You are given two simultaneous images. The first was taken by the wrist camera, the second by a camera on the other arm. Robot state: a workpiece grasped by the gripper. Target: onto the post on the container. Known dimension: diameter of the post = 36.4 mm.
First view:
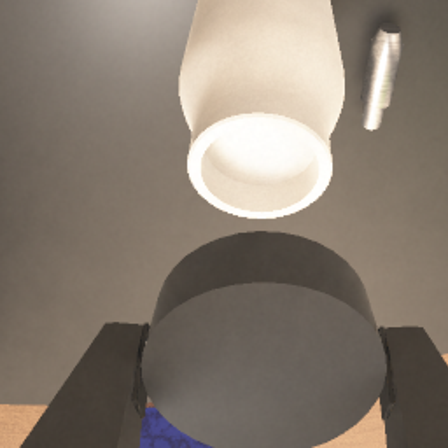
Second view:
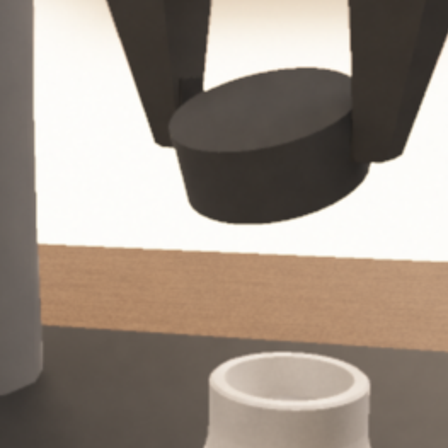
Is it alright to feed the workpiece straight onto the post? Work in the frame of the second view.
No. Swing the workpiece's rear end 11 deg right and 19 deg to the far side, pivoting on its leading end. Shift the workpiece 3.4 mm right and 3.3 mm to the far side. Then push it straight on.
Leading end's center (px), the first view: (263, 321)
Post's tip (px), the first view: (259, 172)
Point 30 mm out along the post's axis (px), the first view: (257, 267)
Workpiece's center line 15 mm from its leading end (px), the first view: (263, 373)
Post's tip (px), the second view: (288, 377)
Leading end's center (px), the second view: (277, 178)
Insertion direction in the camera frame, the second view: [0.01, 0.97, 0.26]
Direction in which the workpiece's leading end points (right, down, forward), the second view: [0.24, 0.82, 0.52]
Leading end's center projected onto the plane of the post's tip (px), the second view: (273, 381)
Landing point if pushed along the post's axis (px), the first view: (265, 158)
